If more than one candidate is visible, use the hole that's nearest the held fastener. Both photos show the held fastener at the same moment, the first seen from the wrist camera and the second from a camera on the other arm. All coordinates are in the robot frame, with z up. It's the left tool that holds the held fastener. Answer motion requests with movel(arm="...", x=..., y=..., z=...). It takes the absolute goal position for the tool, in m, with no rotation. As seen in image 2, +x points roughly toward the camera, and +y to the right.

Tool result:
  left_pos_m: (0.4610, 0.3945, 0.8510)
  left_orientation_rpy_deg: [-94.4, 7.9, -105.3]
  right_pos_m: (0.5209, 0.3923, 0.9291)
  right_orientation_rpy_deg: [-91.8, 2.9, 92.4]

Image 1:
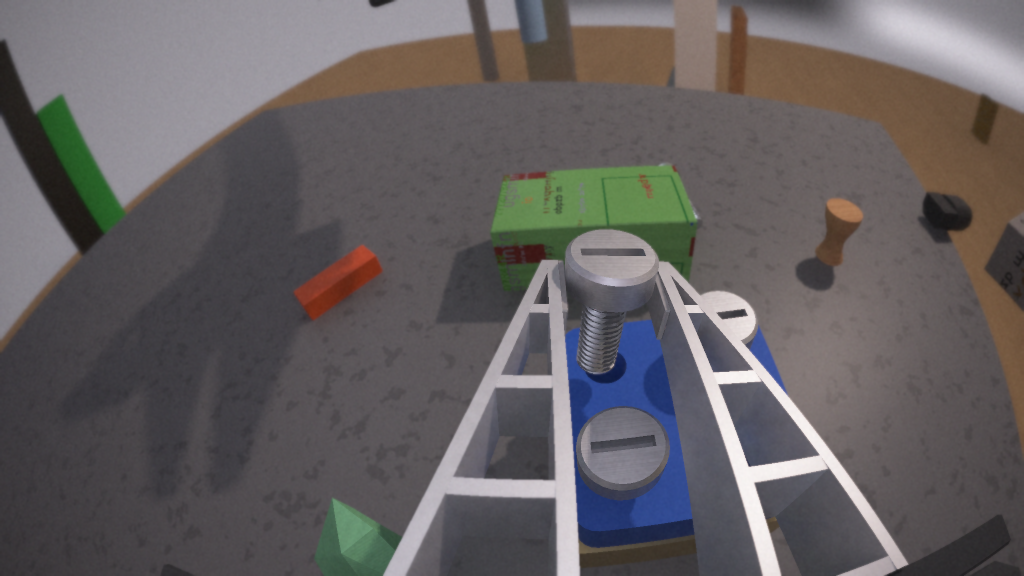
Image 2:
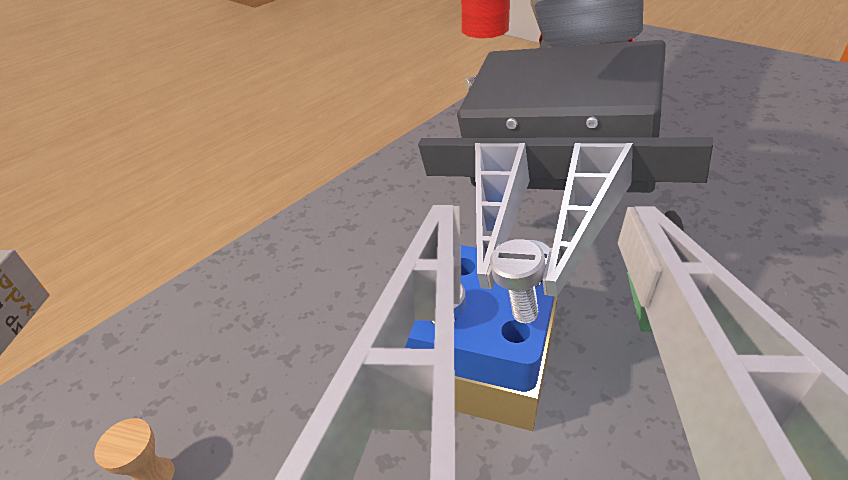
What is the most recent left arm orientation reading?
[-94.4, 7.9, -105.3]
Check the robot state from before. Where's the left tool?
(0.4610, 0.3945, 0.8510)
